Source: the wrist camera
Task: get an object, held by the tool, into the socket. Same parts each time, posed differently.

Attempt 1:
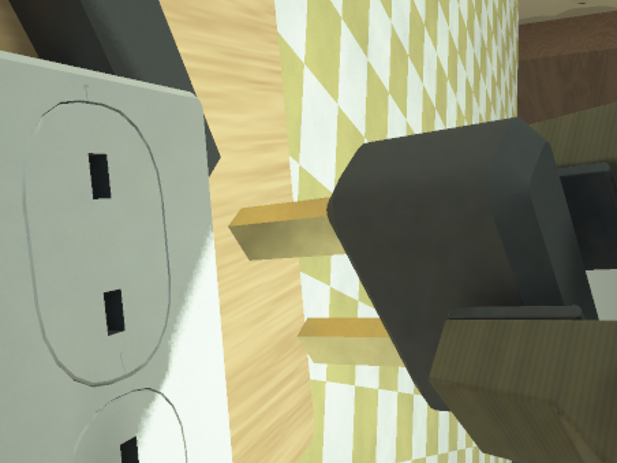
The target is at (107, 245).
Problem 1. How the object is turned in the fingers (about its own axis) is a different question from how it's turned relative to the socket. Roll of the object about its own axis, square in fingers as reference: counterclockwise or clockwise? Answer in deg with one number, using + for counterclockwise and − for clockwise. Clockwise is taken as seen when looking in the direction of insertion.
-10

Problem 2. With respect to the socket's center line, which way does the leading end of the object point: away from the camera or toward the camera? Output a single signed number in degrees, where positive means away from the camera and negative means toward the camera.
+15

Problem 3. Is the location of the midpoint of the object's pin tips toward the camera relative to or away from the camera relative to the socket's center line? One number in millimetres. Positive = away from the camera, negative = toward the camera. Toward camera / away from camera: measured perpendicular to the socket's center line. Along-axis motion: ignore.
+1.6

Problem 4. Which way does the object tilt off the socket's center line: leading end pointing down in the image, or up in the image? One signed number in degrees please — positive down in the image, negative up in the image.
+1

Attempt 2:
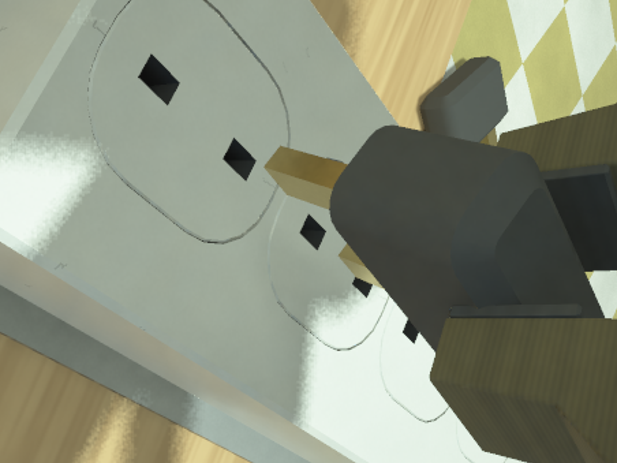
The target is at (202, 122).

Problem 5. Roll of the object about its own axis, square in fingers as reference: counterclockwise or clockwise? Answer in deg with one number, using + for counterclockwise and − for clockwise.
+4

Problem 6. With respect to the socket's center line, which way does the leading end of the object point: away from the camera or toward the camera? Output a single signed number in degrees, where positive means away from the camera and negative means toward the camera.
+9

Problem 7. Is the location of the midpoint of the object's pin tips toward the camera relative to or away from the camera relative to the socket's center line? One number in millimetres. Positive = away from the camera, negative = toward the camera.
+0.2

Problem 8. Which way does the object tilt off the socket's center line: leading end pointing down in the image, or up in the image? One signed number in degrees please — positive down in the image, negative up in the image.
-10

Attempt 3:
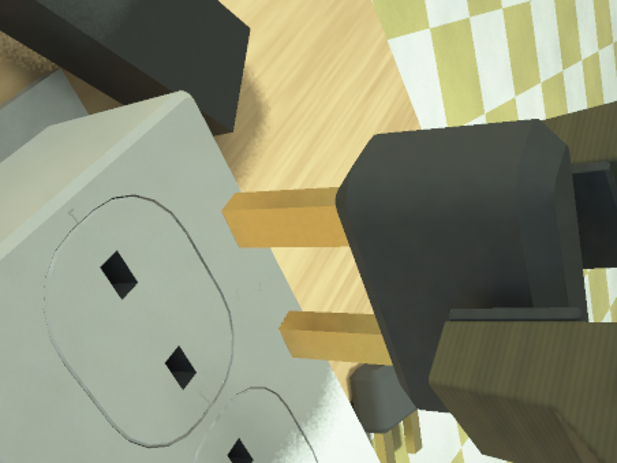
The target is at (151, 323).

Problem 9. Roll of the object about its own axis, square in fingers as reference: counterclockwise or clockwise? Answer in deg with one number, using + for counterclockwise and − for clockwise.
-12

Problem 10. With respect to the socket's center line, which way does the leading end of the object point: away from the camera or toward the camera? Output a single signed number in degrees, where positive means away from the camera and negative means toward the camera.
-6

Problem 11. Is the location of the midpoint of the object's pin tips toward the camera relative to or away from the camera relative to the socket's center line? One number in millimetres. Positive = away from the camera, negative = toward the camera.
-6.6

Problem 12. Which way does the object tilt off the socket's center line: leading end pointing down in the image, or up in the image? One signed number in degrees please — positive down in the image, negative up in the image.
-3

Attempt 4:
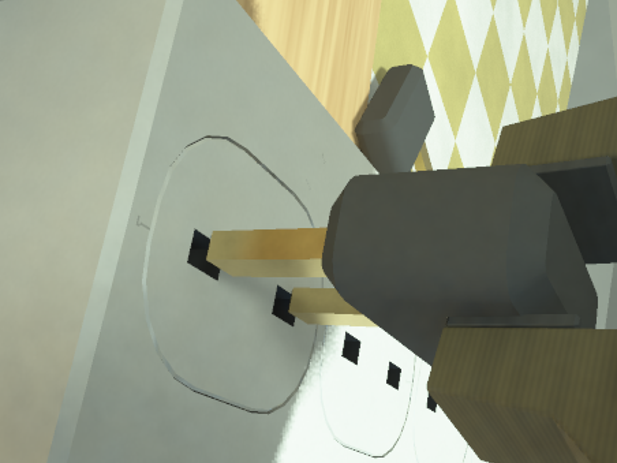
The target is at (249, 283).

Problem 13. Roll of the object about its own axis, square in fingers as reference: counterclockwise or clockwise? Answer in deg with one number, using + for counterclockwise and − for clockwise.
+17

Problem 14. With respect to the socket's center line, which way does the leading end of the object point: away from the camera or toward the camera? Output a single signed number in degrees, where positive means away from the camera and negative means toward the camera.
0

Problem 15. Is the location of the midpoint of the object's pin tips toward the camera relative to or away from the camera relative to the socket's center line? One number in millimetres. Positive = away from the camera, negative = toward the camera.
-0.2

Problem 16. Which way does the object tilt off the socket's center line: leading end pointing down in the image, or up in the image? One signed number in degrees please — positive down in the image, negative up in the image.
0

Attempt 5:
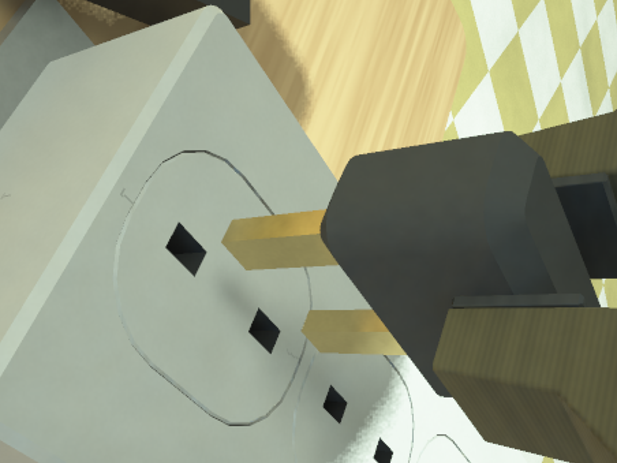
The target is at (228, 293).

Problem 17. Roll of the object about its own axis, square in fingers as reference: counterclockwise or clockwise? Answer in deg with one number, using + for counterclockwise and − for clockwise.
0

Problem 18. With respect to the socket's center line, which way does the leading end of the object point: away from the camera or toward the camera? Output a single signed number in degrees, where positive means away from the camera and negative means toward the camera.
0

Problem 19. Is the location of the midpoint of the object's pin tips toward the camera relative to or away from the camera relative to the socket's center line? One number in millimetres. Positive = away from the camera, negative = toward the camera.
0.0

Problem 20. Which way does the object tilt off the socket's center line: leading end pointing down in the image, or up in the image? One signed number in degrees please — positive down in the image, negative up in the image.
0

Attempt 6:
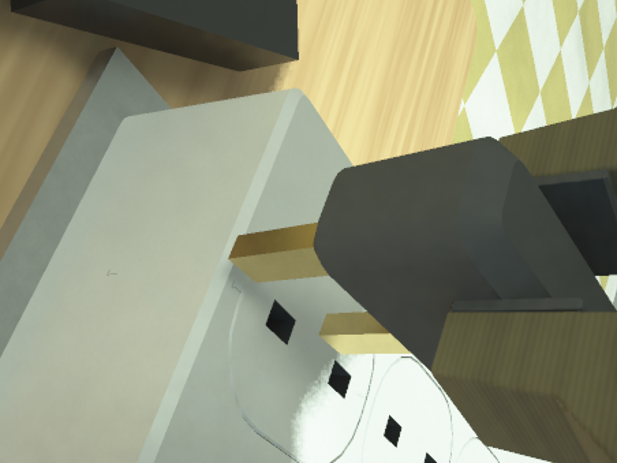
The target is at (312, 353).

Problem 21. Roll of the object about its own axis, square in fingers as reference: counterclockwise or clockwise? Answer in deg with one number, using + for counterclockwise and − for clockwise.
+4

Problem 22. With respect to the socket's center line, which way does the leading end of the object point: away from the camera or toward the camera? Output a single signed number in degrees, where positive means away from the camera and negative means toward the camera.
+8

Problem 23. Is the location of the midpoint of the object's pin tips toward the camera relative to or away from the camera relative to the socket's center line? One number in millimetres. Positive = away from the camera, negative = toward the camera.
-15.6

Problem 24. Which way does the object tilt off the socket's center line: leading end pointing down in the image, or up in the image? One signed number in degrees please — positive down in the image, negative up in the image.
+4

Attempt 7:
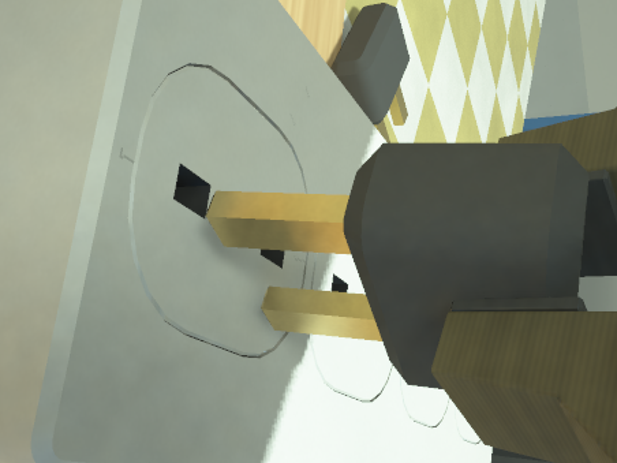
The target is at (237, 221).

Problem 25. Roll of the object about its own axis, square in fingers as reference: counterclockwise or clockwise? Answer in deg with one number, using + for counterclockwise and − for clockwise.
+3

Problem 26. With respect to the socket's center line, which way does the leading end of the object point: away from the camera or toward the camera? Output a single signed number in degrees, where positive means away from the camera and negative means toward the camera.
-6

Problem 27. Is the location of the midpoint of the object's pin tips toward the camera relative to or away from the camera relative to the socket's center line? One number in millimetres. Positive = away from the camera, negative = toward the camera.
-1.7

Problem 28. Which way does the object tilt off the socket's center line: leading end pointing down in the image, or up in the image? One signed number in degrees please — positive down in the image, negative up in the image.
-4
